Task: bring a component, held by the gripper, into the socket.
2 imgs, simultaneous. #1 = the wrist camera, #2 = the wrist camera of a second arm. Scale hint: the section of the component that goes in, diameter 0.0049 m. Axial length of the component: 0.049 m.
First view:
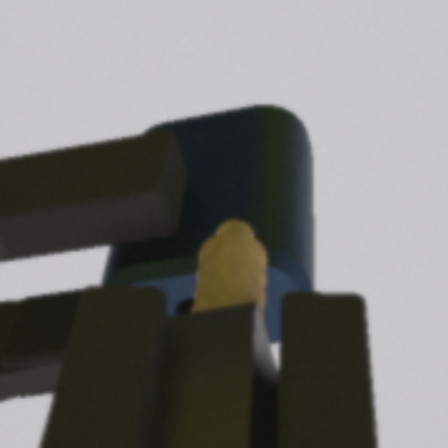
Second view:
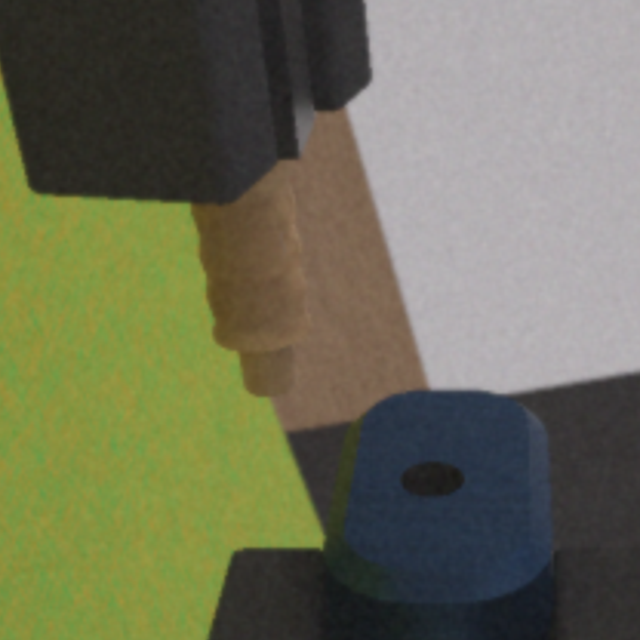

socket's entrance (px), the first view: (193, 312)
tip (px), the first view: (235, 234)
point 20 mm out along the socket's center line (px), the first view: (180, 414)
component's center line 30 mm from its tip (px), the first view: (221, 392)
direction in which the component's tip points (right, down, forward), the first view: [0.04, -0.54, 0.84]
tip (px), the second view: (271, 384)
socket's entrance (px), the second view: (432, 479)
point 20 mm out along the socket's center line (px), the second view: (424, 267)
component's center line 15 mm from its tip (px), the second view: (247, 232)
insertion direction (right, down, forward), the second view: [0.00, 0.85, 0.53]
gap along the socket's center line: 3.5 mm
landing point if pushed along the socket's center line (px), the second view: (274, 417)
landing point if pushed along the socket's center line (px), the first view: (236, 218)

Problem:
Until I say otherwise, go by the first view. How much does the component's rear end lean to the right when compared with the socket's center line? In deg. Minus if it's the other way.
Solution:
0

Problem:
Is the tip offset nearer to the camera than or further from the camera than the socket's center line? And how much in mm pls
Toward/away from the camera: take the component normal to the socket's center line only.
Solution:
nearer, 17.8 mm

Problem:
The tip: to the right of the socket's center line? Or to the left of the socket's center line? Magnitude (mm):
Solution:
right, 4.6 mm

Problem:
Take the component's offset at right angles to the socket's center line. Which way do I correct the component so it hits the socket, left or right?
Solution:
left

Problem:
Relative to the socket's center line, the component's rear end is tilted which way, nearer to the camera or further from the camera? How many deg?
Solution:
nearer, 2°
